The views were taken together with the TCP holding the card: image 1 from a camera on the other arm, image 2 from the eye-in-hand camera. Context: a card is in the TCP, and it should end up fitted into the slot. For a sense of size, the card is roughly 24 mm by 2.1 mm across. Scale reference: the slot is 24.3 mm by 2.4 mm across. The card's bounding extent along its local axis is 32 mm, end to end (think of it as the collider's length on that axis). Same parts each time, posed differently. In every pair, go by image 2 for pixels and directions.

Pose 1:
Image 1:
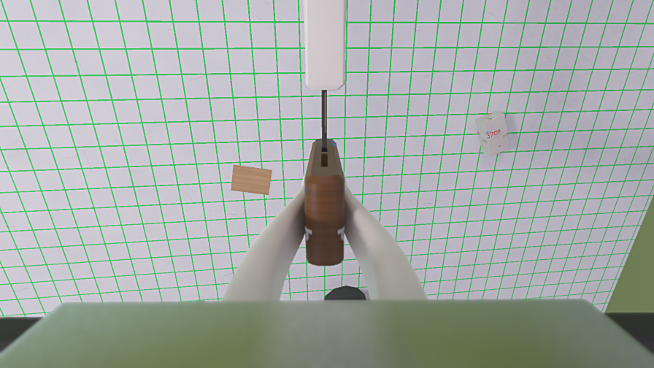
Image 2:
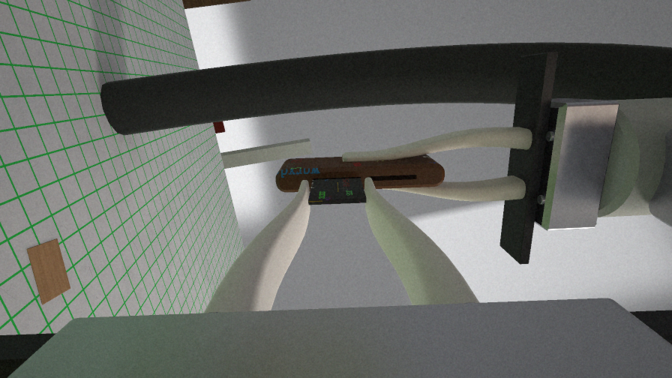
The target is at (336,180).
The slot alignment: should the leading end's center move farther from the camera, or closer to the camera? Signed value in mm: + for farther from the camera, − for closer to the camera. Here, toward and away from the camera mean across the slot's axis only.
0.0
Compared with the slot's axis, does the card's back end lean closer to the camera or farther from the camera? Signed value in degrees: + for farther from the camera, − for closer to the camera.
0.0
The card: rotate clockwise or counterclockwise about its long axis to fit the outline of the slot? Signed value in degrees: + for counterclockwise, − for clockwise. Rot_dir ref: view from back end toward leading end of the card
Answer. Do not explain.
0.0
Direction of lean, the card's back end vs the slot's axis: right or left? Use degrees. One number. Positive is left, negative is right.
0.0
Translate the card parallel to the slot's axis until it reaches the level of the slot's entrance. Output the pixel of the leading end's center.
(336,180)
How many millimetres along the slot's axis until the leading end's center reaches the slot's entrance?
1.7 mm

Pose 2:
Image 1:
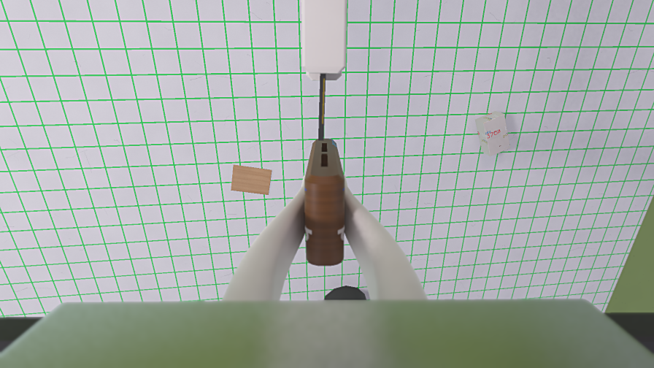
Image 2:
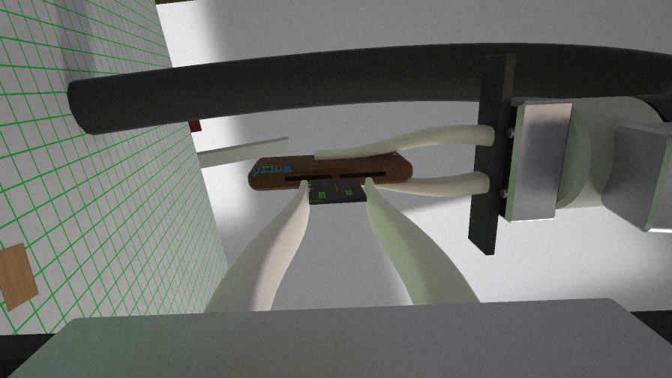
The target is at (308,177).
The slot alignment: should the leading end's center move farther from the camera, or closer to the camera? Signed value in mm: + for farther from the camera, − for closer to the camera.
-1.8
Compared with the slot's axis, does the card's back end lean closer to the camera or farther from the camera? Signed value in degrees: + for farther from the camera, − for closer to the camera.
-2.1
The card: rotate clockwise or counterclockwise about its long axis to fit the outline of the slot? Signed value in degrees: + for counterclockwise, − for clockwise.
0.0
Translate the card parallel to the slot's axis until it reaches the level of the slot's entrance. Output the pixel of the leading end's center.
(332,178)
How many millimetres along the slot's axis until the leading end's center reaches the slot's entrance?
6.4 mm

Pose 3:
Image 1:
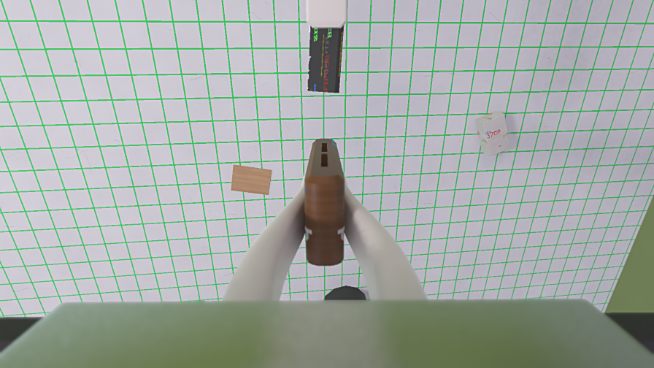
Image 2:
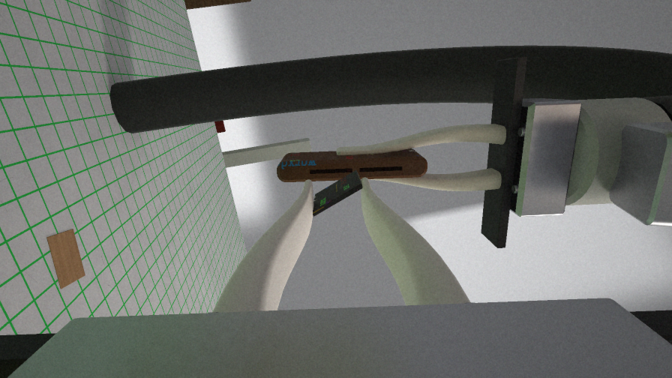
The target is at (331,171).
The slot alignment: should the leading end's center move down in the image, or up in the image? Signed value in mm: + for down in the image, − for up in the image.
-0.7
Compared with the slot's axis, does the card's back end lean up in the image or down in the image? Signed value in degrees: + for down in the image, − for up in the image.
-3.8
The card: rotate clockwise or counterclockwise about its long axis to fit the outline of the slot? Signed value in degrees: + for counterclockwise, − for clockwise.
-28.9
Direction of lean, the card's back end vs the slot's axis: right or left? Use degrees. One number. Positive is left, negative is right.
0.1
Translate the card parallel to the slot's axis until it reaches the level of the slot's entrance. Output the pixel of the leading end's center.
(336,172)
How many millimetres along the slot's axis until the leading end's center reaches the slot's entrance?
23.7 mm

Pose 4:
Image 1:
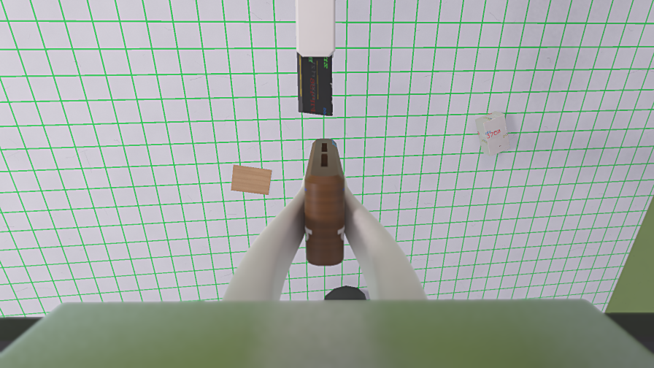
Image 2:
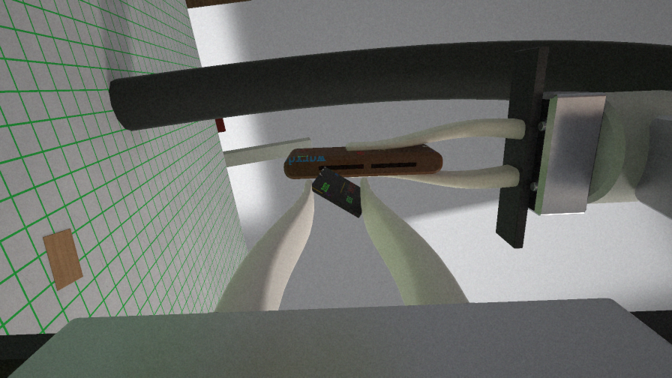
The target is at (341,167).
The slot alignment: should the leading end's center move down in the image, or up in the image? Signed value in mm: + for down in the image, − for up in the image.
-3.2
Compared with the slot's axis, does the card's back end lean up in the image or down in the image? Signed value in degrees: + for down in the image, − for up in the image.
1.1
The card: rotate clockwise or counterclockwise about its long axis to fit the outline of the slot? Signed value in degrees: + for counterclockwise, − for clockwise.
31.5
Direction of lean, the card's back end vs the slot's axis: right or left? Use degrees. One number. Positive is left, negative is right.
8.9
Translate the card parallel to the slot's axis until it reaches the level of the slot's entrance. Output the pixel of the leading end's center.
(343,173)
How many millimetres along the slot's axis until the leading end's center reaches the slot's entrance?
14.5 mm

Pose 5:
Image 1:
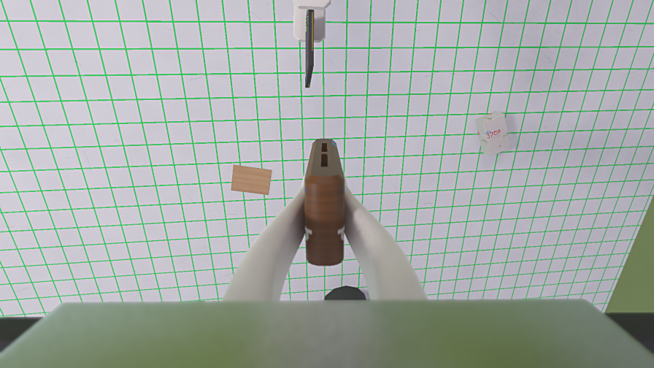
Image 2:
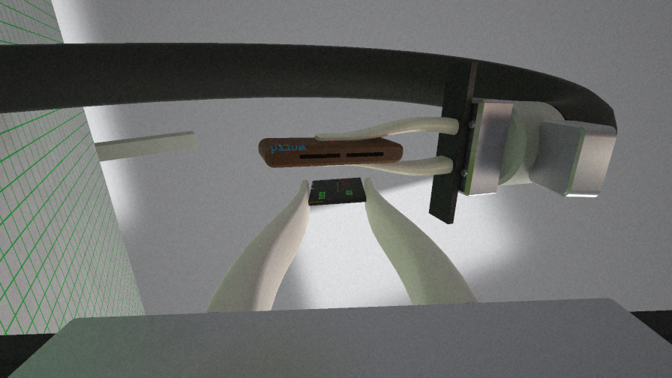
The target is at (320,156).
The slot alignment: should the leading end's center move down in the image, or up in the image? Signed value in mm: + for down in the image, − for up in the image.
-6.3
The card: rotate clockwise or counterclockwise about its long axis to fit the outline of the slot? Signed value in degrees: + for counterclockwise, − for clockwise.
-6.2
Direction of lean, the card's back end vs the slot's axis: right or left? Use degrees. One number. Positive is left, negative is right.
19.3
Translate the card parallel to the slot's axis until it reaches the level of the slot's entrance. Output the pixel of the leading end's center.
(319,167)
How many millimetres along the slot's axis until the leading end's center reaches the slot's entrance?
29.4 mm

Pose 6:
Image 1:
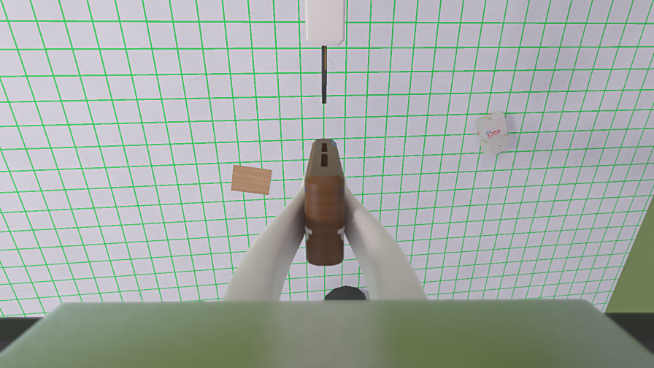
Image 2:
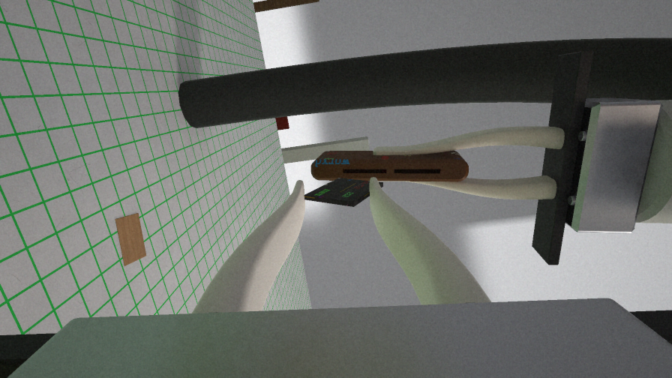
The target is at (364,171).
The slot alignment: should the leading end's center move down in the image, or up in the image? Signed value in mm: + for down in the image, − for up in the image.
0.0
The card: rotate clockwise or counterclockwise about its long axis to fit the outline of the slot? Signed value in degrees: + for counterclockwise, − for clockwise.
0.0
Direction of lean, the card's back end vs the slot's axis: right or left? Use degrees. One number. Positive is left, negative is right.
19.3
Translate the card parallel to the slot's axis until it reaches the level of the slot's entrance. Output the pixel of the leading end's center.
(364,171)
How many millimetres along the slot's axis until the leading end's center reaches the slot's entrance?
22.3 mm
